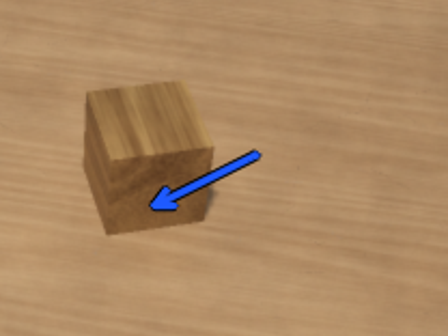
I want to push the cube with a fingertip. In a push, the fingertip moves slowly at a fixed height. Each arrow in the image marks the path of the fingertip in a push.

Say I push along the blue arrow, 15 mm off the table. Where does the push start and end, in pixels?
From [256, 155] to [154, 205]

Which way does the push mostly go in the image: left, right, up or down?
left

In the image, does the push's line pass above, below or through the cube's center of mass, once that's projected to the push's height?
Below it

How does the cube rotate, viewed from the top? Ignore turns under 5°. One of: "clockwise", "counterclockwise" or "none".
clockwise
